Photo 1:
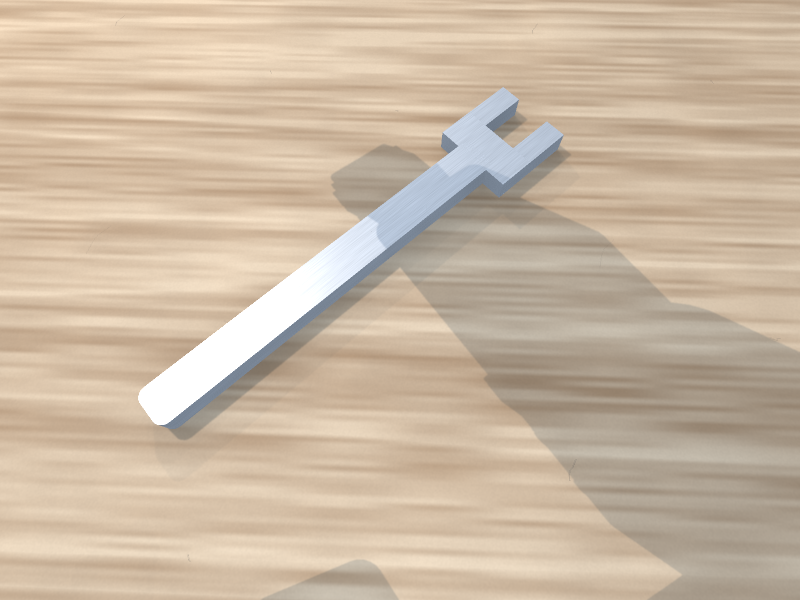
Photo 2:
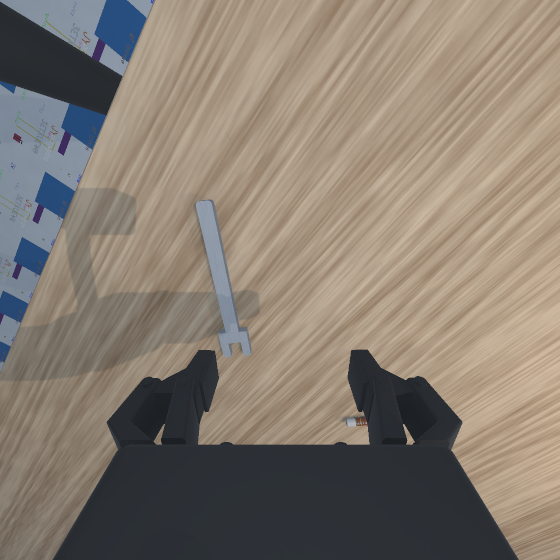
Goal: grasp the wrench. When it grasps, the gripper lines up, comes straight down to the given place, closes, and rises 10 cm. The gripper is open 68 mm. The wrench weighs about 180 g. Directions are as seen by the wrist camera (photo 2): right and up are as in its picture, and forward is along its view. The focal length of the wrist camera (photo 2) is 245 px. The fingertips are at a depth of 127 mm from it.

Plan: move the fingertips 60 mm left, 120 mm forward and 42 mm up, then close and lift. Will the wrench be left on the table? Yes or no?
No

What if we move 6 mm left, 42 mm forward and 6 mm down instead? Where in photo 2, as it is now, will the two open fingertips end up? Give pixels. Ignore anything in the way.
(224, 351) and (323, 351)

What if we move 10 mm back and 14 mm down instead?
(212, 400) and (354, 400)

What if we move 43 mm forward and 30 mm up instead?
(233, 299) and (331, 298)

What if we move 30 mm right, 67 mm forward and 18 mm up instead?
(276, 312) and (362, 311)

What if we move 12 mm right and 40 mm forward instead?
(249, 344) and (349, 343)

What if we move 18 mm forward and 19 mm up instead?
(225, 321) and (340, 320)

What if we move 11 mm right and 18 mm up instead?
(239, 330) and (370, 329)
